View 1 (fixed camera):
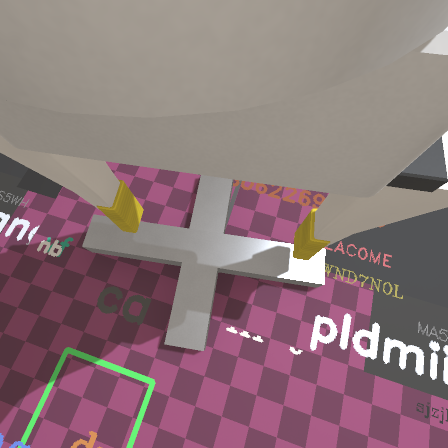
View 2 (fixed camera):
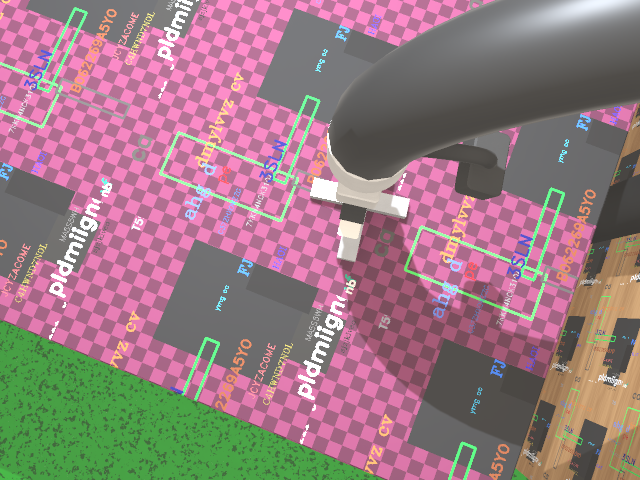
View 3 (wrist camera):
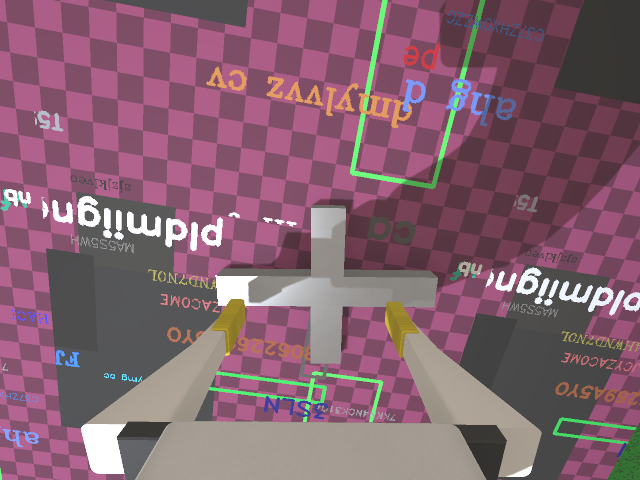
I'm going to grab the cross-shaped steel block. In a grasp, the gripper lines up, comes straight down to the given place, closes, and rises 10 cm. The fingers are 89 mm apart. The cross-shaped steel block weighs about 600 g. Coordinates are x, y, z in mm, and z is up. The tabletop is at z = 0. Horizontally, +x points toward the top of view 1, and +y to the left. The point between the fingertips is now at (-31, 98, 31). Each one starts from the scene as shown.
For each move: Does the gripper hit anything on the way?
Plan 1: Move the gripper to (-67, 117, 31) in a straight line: No
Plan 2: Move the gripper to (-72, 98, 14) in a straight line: No
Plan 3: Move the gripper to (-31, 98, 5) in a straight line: Yes
